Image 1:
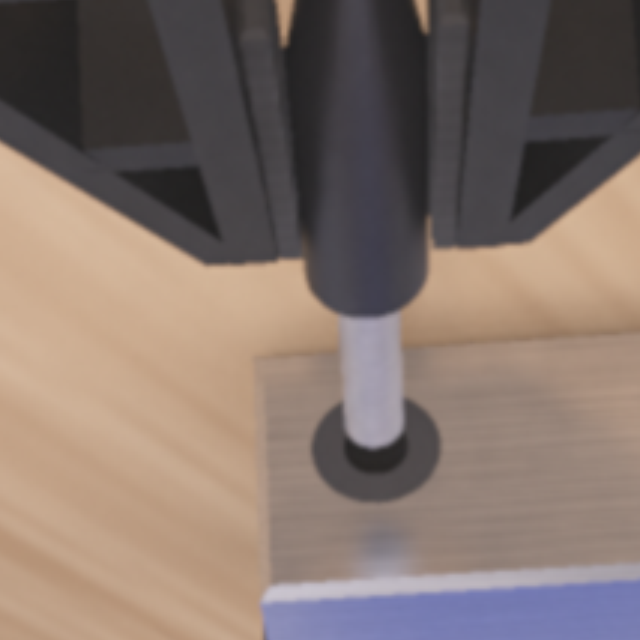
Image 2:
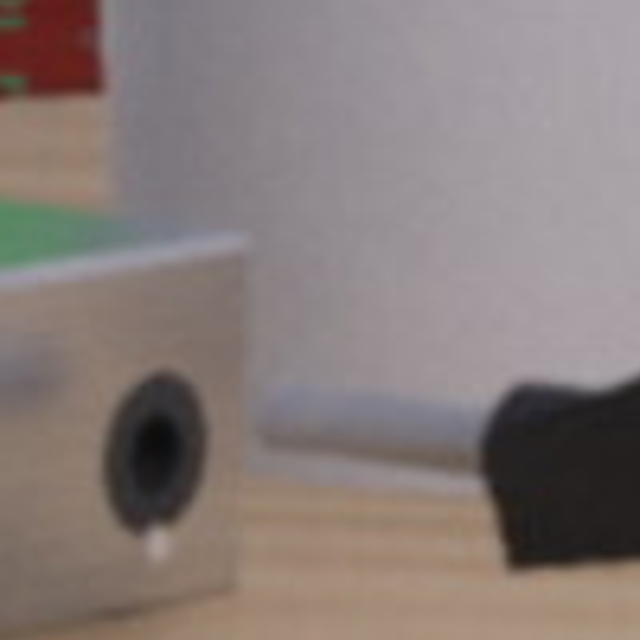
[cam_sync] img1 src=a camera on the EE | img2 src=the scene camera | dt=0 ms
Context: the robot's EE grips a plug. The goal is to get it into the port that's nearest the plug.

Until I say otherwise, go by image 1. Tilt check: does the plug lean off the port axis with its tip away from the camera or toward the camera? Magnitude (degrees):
Away, 0.3°
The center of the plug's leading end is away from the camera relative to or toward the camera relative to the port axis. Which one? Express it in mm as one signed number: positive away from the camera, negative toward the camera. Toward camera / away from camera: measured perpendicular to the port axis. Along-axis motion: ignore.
-3.4
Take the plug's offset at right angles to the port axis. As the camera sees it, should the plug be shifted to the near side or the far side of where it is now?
the far side
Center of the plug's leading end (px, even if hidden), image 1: (374, 426)
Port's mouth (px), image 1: (376, 447)
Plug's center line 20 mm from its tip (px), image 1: (365, 247)
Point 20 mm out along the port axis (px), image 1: (365, 280)
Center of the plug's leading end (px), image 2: (266, 411)
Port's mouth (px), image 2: (155, 454)
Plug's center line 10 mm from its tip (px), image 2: (407, 432)
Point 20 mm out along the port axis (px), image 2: (434, 497)
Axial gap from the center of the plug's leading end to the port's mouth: 8.0 mm
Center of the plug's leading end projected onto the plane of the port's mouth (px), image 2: (156, 395)
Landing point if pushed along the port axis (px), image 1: (378, 486)
